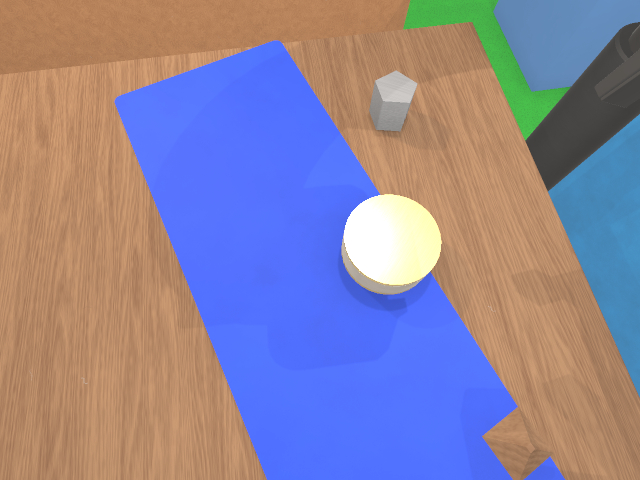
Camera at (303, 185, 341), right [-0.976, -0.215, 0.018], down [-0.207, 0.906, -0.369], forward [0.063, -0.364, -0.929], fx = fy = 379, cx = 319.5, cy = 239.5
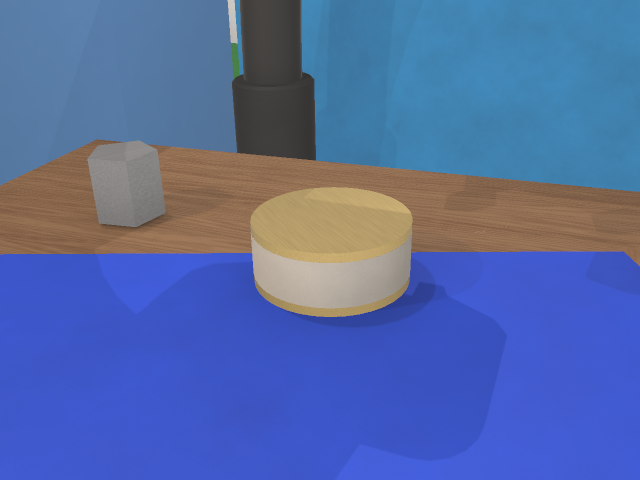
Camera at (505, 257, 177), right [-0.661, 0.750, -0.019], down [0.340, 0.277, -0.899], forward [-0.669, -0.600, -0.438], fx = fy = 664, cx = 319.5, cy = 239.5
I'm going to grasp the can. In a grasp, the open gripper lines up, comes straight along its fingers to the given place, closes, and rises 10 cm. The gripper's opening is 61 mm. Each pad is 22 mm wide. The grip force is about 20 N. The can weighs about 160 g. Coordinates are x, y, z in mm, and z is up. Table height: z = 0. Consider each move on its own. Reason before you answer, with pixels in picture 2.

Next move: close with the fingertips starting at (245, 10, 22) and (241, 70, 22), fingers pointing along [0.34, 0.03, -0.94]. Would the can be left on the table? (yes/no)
Open fingertips: (300, 211) and (388, 237)
Their height above the table: 22 mm
Way in: a finger hits the can at (404, 206).
Answer: yes

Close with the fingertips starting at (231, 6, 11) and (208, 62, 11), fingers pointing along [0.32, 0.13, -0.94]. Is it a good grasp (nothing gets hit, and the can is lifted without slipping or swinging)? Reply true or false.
Open fingertips: (311, 218) and (409, 230)
Their height above the table: 11 mm
Way in: clear.
The fingers overlap it by 21 mm from their tips.
They meet a corner or a slope.
That's too steep for friction to hold.
Answer: false
